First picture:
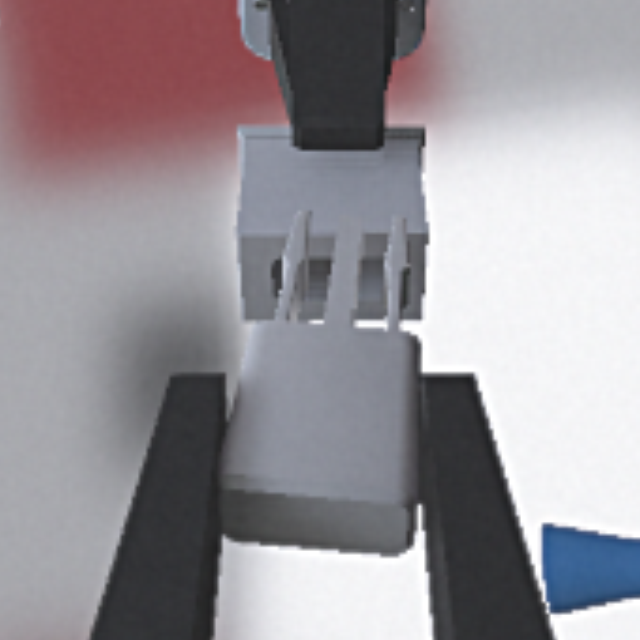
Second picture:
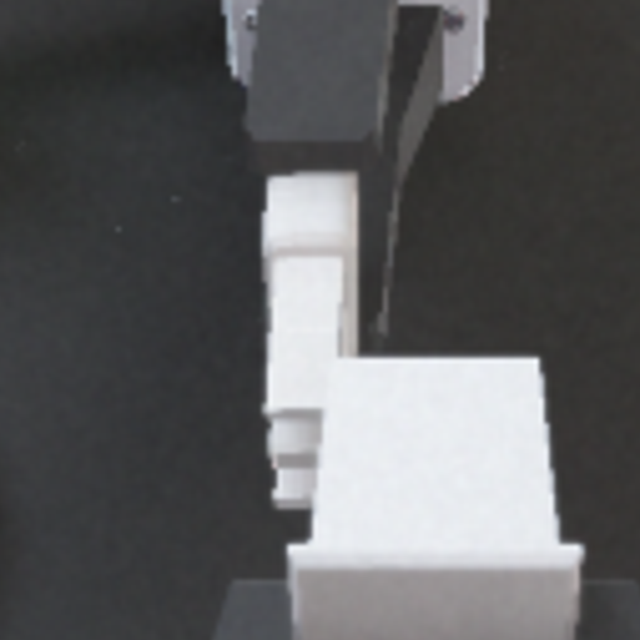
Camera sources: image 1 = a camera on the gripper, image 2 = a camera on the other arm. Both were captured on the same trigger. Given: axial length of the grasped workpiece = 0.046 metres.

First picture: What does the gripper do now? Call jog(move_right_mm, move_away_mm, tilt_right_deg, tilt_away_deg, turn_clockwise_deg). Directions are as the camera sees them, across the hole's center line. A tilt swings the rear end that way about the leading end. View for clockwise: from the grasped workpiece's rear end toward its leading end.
jog(-3.0, 13.1, 6, 3, 0)
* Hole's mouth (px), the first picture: (332, 279)
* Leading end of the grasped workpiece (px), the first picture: (351, 234)
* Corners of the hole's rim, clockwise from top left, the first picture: (271, 258), (393, 258), (391, 300), (272, 300)
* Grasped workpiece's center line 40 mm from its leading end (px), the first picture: (320, 469)
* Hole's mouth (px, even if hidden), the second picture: (434, 470)
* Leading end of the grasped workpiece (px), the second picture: (306, 459)
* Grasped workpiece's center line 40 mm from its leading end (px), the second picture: (315, 212)
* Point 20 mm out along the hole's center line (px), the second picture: (434, 341)
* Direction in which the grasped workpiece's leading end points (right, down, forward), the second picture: [0.05, 0.60, -0.80]
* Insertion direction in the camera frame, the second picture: [0.00, 0.51, -0.86]
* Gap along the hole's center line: 4.2 mm
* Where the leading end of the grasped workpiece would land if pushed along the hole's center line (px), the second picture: (303, 489)
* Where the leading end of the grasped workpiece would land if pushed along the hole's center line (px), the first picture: (350, 214)
